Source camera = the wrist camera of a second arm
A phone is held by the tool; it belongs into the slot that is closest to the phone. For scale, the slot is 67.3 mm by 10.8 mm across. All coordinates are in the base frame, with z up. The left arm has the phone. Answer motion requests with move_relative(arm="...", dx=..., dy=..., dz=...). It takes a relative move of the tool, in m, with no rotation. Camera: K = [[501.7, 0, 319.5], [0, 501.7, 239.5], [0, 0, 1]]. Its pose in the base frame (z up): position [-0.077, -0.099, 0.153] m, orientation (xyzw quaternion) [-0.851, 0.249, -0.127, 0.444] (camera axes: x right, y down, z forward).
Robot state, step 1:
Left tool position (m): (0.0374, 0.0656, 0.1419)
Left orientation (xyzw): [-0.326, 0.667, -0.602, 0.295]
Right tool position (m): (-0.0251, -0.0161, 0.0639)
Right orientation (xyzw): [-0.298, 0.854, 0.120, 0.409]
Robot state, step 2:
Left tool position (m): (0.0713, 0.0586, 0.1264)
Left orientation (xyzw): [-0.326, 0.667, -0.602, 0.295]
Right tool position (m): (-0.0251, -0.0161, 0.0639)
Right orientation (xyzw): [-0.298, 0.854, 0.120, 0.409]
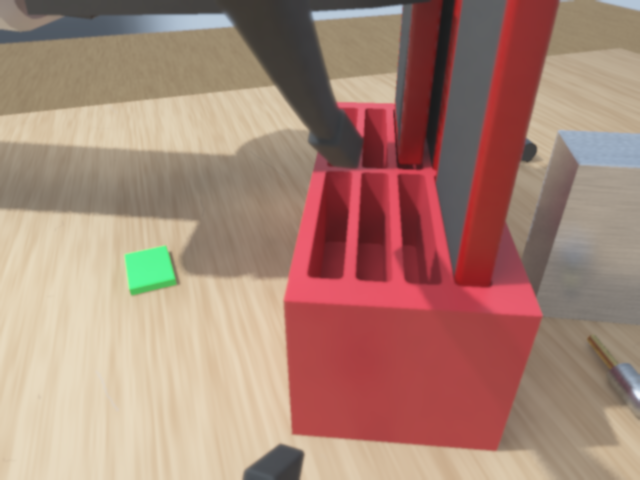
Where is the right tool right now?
(-0.0251, -0.0161, 0.0639)
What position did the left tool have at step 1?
(0.0374, 0.0656, 0.1419)
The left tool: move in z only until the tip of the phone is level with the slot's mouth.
move_relative(arm="left", dx=0.0000, dy=0.0000, dz=-0.0017)
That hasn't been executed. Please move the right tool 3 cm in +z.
move_relative(arm="right", dx=0.0000, dy=0.0000, dz=0.0300)
